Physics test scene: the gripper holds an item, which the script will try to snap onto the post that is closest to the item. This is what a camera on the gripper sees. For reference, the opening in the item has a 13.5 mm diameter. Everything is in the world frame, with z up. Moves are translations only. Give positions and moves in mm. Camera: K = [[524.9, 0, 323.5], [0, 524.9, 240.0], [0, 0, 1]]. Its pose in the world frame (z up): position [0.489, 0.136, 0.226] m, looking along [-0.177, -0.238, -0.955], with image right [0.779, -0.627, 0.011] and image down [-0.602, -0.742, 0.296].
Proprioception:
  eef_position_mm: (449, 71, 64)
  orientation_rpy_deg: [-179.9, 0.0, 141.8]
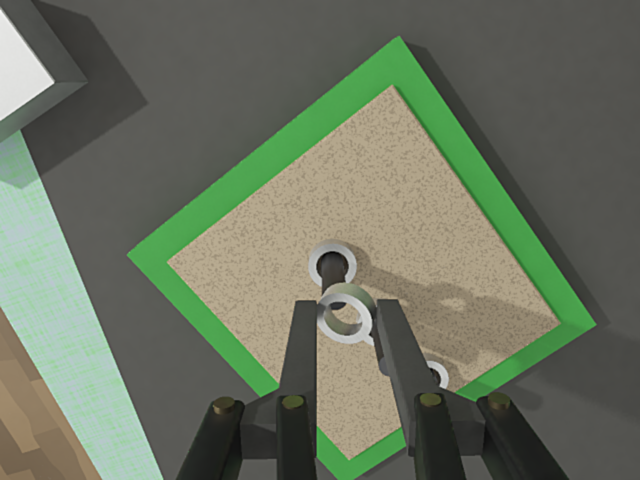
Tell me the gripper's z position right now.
64 mm

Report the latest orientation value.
[-179.9, 0.0, 141.8]

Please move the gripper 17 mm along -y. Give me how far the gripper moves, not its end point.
(0, -17, 0)

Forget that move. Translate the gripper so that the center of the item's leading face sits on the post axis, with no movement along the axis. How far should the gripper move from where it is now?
(-3, 4, 0)
